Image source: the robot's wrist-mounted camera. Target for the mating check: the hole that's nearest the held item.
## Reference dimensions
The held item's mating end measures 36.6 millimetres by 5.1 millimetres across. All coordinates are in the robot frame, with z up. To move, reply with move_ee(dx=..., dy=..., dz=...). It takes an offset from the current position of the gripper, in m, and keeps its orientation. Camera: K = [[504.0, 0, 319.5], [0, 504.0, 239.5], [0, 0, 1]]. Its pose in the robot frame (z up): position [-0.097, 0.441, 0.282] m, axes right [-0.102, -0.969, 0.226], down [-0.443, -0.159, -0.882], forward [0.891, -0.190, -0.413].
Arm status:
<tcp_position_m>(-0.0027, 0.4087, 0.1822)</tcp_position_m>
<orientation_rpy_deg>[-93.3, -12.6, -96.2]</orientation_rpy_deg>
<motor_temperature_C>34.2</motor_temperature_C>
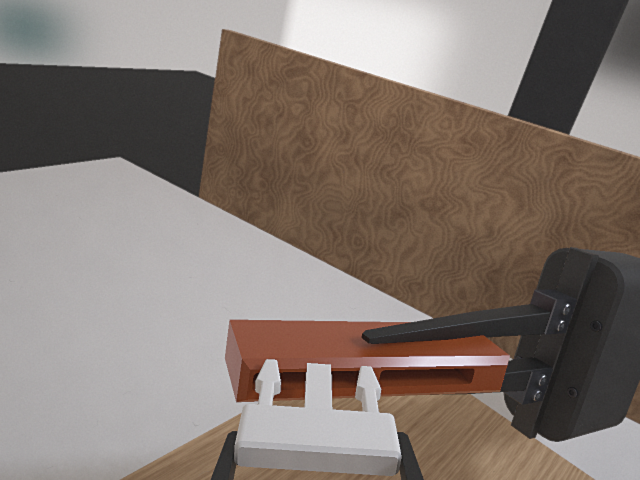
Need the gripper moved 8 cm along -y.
move_ee(dx=0.0000, dy=-0.0800, dz=0.0000)
